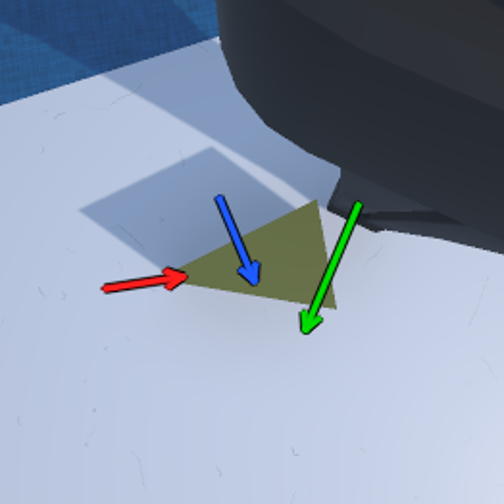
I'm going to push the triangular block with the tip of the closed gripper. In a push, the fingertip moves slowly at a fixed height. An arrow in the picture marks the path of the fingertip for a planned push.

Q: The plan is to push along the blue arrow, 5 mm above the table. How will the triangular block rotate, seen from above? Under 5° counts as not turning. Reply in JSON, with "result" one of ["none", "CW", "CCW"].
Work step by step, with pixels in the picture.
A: The push goes from (219, 198) to (254, 281).
In the picture, it goes mostly down.
The center of mass is at (267, 263).
The push's line passes left of the center of mass.
Pushing down, left of the center of mass, turns it counterclockwise.
Answer: {"result": "CCW"}
